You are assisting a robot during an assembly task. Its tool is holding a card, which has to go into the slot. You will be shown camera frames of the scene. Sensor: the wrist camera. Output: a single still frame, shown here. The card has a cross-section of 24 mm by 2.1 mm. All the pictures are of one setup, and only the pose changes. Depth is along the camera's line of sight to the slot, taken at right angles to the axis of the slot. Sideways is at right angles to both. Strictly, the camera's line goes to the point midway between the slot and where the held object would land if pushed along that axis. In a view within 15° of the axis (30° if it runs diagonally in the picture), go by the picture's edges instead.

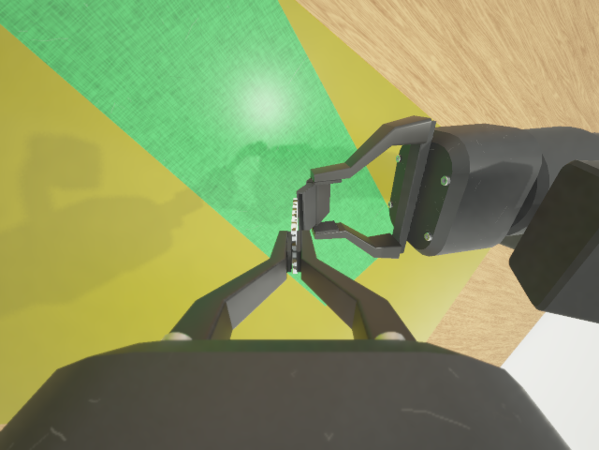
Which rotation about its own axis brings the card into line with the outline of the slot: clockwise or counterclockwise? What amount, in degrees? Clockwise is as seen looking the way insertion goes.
counterclockwise, 2 degrees

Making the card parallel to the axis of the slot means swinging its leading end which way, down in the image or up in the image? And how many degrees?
down, 19 degrees

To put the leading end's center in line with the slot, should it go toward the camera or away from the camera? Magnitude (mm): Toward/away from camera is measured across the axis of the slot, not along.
toward, 2 mm

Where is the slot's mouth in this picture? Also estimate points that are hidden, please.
(301, 214)

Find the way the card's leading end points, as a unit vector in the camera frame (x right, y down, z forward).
[0.00, -0.49, 0.87]

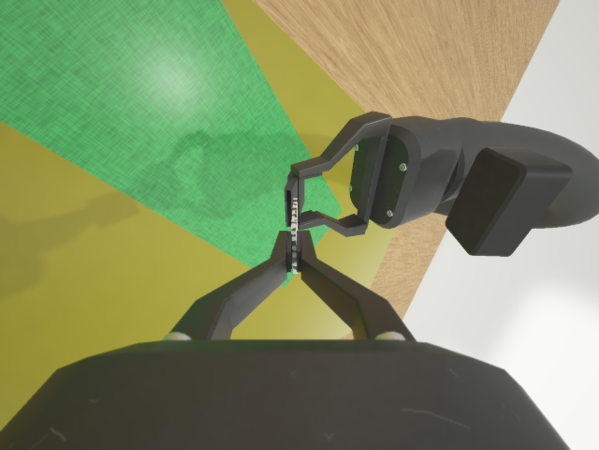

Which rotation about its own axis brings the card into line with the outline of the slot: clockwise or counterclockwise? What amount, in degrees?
clockwise, 1 degree

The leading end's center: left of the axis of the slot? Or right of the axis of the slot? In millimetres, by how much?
right, 5 mm

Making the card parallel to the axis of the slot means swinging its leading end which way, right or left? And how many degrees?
right, 7 degrees

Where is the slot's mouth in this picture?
(289, 209)

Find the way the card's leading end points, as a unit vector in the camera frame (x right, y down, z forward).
[0.00, -0.49, 0.87]

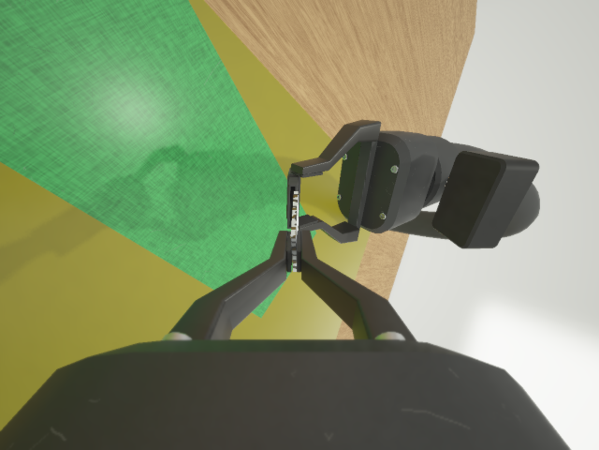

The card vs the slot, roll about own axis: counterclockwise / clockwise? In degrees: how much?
counterclockwise, 3 degrees

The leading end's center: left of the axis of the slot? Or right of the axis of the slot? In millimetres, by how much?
right, 2 mm

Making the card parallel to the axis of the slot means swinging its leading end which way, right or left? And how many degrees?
right, 2 degrees

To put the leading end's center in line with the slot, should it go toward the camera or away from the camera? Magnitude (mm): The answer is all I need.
away, 1 mm

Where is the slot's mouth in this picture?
(292, 207)

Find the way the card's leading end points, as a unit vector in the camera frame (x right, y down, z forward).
[0.02, -0.68, 0.74]
